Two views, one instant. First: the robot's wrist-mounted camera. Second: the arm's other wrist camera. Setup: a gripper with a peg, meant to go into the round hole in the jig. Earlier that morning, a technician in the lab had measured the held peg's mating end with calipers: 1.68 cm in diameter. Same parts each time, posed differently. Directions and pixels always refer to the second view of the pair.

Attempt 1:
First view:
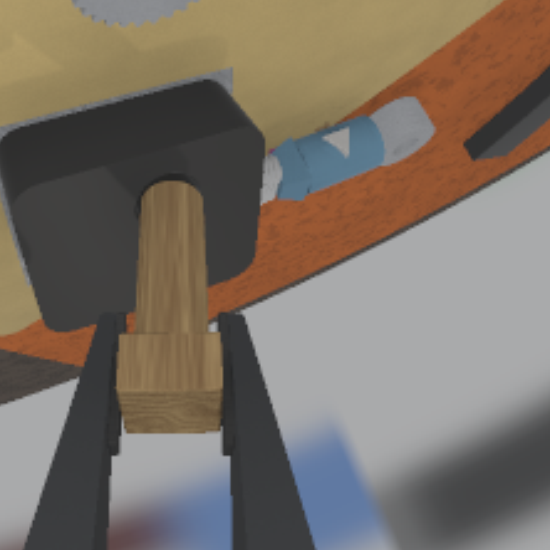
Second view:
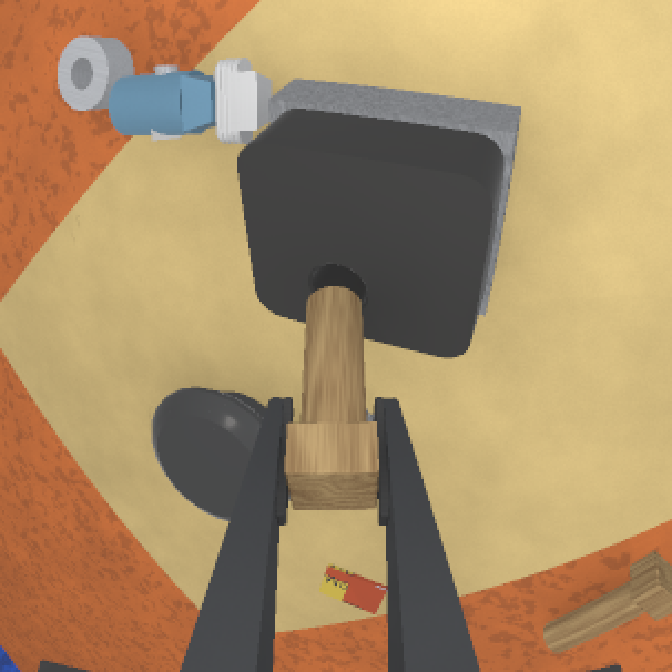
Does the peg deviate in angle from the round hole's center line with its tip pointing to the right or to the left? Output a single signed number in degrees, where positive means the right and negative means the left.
-20

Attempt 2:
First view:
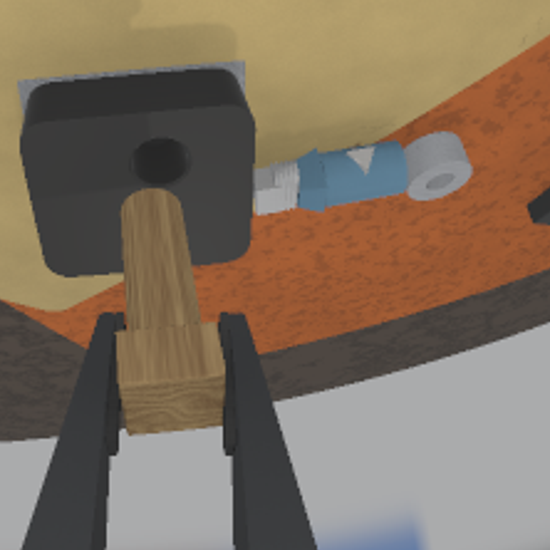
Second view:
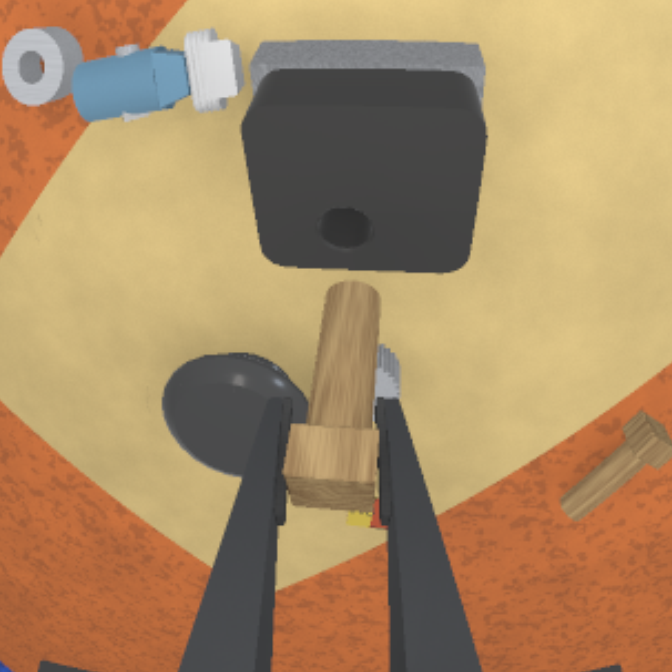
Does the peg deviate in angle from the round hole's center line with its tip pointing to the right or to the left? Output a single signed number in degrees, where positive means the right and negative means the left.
0
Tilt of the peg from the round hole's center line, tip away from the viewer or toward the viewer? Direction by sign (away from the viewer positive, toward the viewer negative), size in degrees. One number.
0

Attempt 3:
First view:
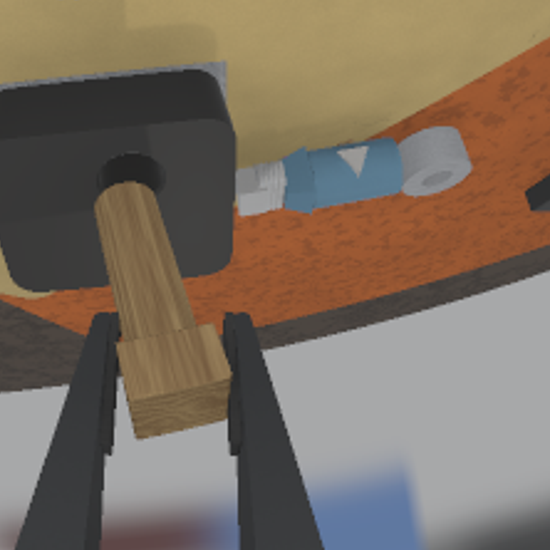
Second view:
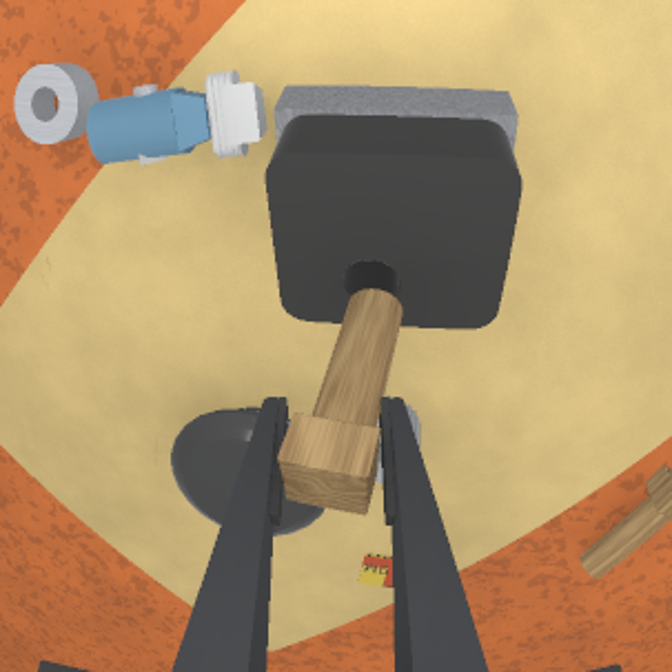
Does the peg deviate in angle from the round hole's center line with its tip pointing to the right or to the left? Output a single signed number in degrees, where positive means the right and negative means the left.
7
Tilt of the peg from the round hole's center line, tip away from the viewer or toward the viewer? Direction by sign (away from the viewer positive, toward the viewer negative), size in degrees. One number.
0

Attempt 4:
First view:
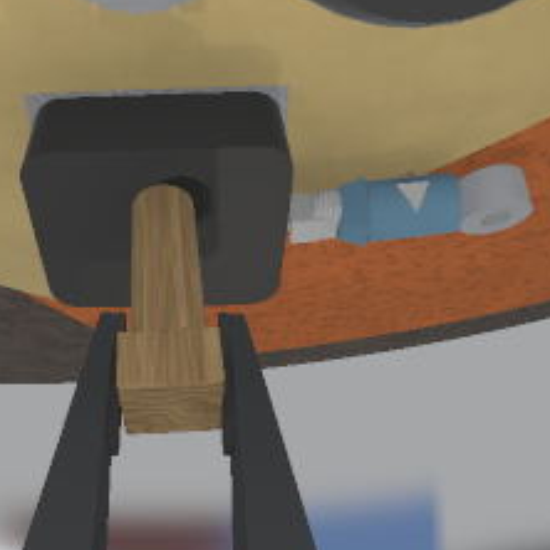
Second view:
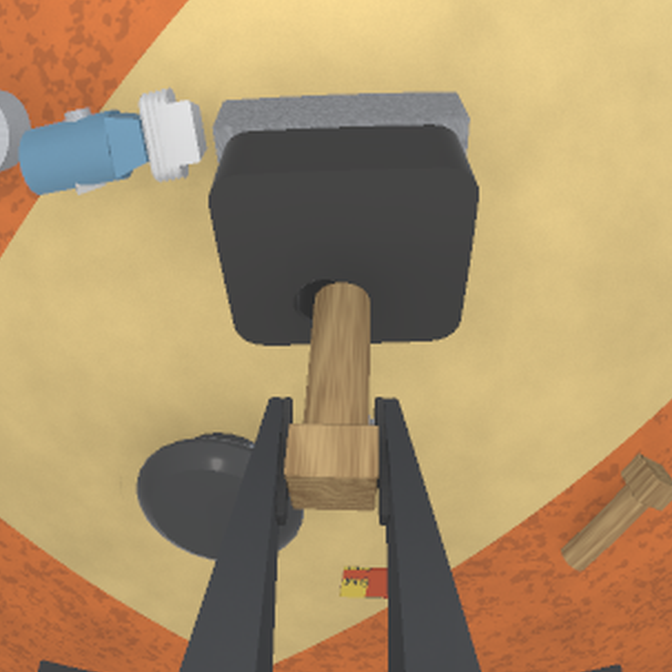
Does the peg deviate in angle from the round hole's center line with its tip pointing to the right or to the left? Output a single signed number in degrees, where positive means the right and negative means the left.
3
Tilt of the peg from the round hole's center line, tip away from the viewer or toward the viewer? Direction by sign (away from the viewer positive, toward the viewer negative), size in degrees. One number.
-3
